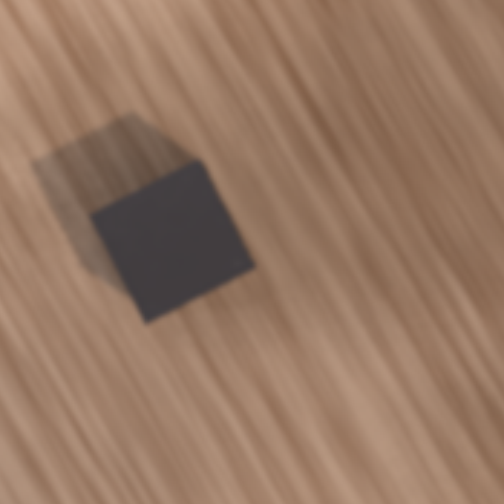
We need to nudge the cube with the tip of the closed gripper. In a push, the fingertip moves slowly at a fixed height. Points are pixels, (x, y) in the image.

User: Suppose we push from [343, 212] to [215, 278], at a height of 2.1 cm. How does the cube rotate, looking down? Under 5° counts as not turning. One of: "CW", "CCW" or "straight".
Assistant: CW

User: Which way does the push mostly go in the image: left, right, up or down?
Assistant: left
